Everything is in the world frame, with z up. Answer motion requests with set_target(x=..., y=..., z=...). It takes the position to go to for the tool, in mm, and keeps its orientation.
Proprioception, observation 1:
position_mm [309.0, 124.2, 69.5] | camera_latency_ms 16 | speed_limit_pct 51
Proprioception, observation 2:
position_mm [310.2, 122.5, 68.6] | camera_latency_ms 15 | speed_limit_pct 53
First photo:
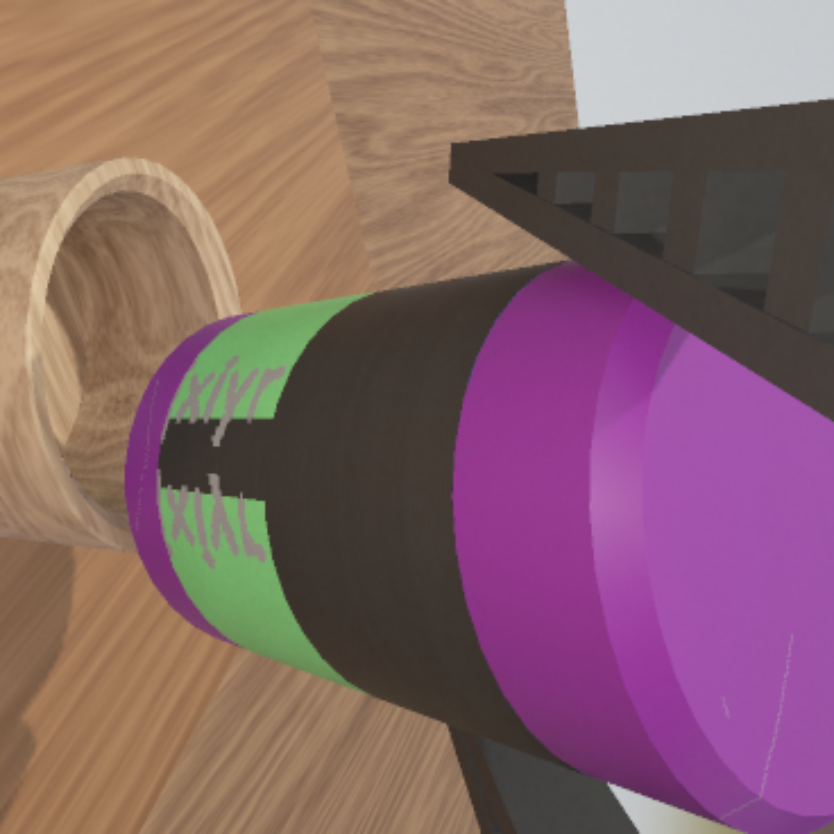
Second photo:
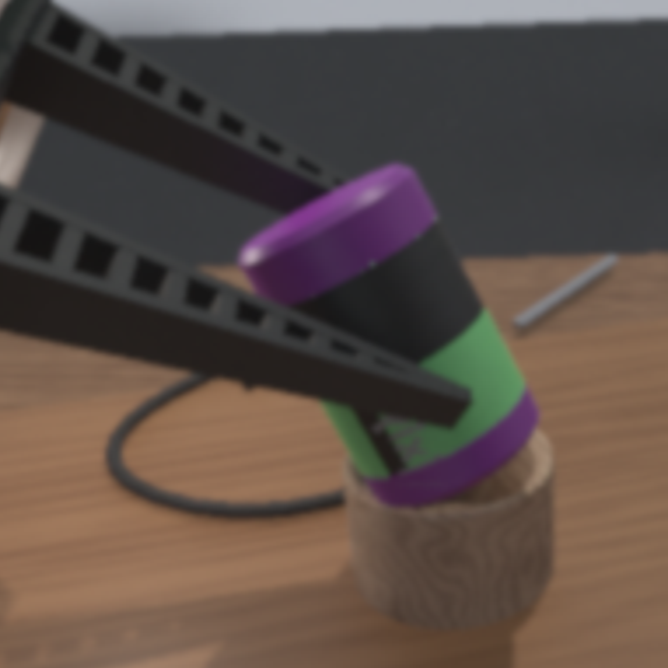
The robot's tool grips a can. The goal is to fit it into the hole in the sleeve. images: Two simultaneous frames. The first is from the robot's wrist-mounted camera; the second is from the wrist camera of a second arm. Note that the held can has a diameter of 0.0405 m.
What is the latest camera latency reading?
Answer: 15 ms
